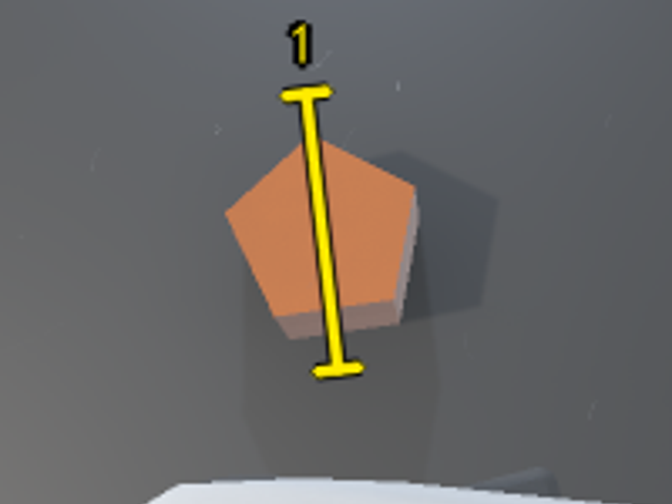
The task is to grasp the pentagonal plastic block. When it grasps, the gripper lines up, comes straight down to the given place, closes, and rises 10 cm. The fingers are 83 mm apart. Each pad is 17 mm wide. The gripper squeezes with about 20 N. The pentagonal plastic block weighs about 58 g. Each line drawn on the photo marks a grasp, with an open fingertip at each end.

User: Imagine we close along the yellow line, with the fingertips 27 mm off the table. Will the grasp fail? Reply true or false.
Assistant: false
